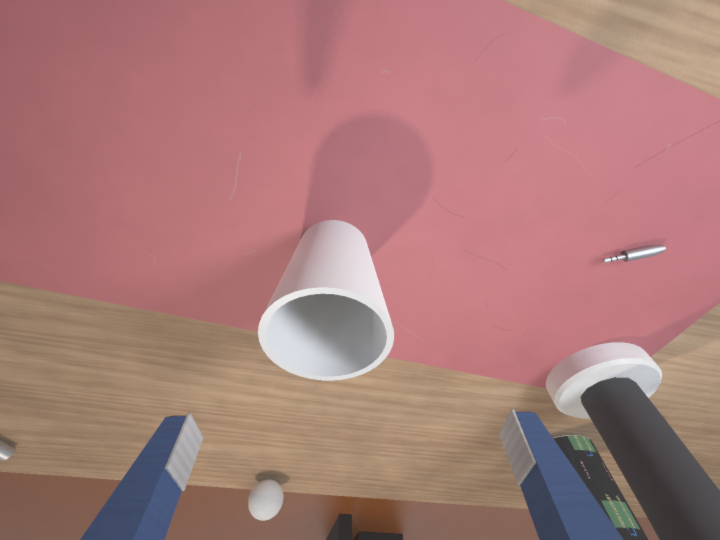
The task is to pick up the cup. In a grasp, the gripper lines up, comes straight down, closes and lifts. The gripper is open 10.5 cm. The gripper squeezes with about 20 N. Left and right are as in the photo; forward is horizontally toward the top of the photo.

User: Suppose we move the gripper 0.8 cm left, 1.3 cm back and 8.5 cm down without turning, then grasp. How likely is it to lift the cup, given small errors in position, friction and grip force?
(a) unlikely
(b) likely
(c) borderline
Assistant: b
